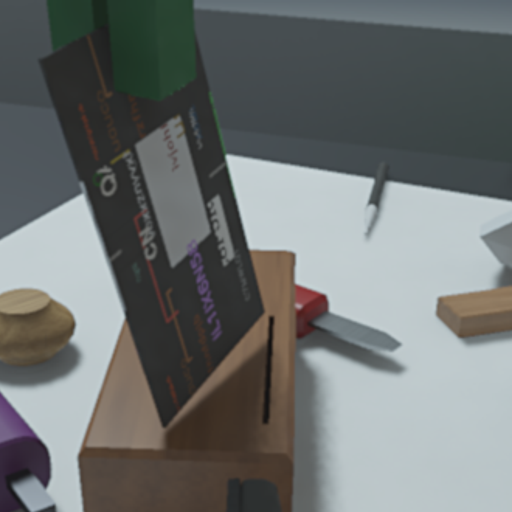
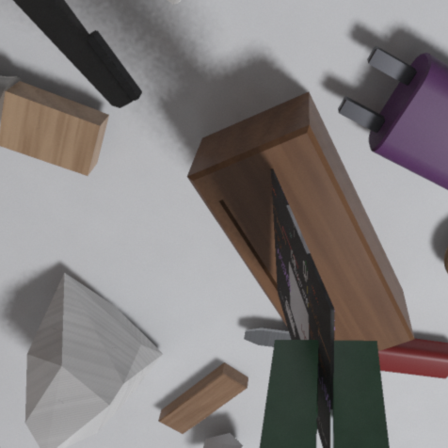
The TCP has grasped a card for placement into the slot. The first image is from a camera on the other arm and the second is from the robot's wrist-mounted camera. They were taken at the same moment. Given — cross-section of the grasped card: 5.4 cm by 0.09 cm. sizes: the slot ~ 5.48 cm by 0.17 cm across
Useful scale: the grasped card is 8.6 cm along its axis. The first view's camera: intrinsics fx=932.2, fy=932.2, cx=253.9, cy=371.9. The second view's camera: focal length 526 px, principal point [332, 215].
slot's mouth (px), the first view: [268, 364]
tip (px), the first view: [218, 366]
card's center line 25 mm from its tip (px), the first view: [193, 279]
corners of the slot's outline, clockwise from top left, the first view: [268, 316], [274, 316], [269, 422], [262, 422]
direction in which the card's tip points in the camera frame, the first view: [0.22, 0.83, 0.50]
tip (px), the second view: [275, 234]
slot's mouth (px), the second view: [255, 253]
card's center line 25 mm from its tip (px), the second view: [287, 268]
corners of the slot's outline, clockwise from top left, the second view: [219, 202], [223, 200], [286, 298], [282, 300]
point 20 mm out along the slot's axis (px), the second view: [250, 286]
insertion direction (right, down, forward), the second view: [-0.04, -0.54, 0.84]
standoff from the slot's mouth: 3.4 mm
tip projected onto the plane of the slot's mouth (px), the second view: [275, 229]
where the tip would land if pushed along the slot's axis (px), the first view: [218, 377]
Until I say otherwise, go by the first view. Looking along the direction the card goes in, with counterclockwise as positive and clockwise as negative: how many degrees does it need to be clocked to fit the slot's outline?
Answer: 24°
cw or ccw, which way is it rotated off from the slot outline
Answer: cw
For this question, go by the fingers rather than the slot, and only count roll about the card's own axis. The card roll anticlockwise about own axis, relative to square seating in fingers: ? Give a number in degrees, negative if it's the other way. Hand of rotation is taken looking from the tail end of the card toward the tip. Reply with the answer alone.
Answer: 1
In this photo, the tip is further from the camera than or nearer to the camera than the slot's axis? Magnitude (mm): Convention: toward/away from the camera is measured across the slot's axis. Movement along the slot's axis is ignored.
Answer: nearer, 6.5 mm
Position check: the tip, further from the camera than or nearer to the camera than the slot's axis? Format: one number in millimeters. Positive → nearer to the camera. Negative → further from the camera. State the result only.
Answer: 6.5
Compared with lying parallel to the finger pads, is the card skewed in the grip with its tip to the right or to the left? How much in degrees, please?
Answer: right, 15°
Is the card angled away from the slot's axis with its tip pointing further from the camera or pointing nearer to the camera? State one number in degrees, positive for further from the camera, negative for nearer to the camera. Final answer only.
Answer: 0
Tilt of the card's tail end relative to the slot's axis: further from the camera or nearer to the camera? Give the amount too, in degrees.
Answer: 0°
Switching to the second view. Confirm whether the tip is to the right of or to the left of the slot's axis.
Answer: right
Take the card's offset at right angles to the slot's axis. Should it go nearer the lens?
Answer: No
